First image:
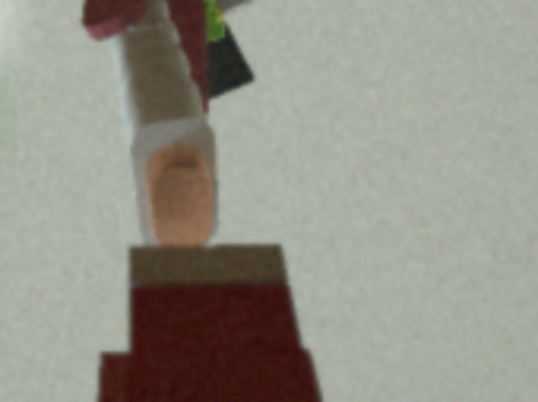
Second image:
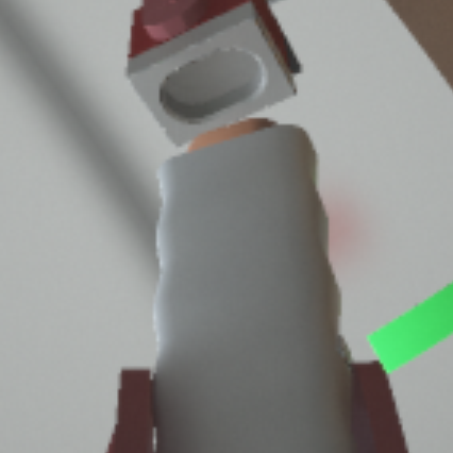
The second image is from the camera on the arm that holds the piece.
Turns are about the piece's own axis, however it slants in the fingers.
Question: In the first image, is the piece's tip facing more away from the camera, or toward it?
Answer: Toward
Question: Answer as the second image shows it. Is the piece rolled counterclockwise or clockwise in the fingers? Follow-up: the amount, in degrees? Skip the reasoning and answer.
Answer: Counterclockwise, 23 deg
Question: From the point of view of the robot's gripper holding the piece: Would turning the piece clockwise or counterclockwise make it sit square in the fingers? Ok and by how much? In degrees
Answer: Clockwise, 23 deg
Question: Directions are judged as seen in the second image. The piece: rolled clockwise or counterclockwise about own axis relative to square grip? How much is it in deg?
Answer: Counterclockwise, 23 deg
